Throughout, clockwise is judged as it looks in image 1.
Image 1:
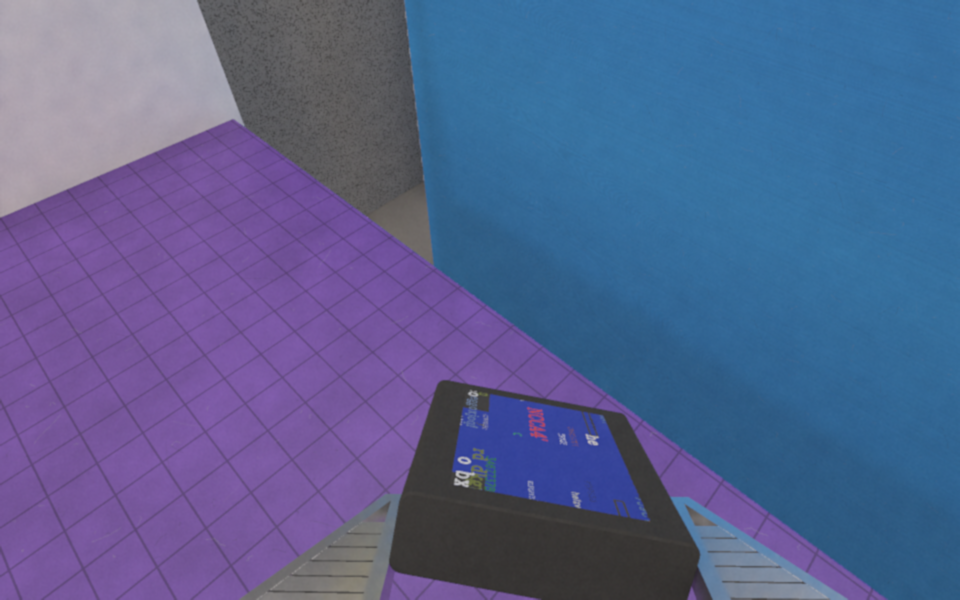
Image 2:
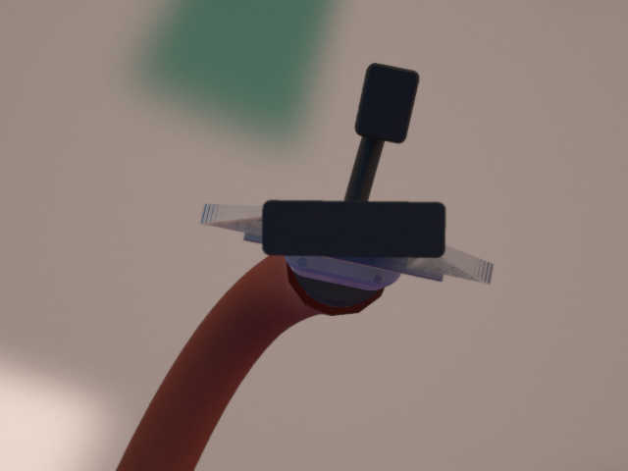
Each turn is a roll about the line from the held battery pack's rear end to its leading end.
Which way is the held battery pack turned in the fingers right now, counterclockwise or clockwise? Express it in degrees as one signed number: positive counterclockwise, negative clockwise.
-11
